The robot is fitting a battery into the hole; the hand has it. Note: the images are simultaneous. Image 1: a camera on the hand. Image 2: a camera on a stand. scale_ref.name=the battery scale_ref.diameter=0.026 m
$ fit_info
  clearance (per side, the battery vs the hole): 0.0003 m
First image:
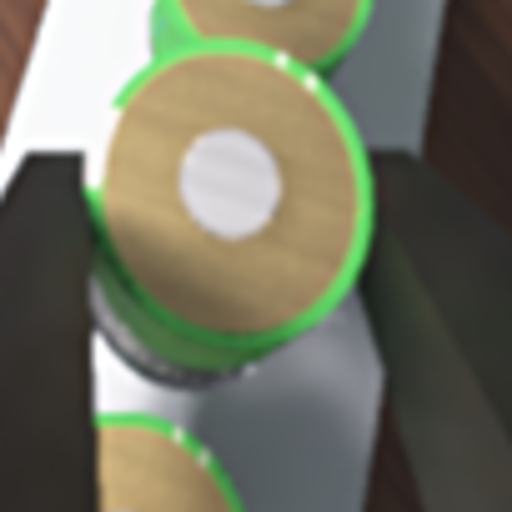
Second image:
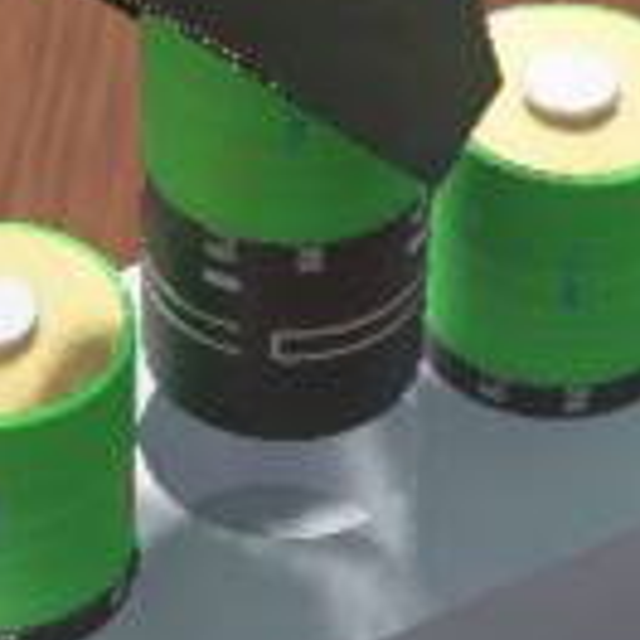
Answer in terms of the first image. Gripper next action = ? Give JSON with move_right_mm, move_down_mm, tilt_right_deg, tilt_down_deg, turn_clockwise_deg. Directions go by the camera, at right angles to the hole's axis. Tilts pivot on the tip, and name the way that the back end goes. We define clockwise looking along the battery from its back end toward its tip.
{"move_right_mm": 0.1, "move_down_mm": 0.0, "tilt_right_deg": 0, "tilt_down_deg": 0, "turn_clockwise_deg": 0}
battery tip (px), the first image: [190, 257]
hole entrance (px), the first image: [184, 269]
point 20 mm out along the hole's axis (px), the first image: [197, 248]
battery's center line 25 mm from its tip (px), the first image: [207, 226]
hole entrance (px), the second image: [279, 435]
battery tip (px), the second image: [281, 344]
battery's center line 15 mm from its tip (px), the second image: [285, 224]
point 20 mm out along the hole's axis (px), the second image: [285, 280]
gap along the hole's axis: 12 mm
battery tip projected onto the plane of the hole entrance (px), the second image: [278, 434]
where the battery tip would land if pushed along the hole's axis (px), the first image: [183, 269]
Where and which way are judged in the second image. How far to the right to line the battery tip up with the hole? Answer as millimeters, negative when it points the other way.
0
